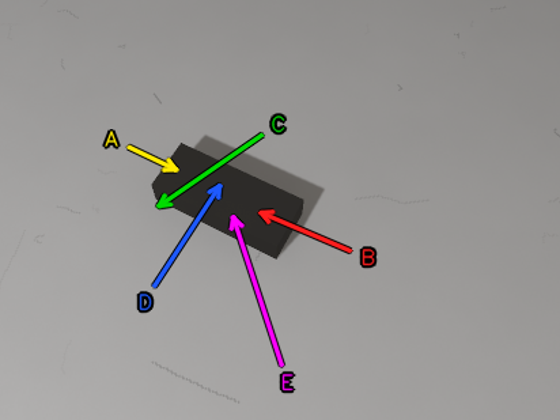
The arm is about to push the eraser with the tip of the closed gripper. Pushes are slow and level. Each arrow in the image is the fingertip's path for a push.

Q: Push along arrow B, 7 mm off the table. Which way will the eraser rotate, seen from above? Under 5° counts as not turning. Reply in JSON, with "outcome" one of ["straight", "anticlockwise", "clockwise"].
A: {"outcome": "straight"}
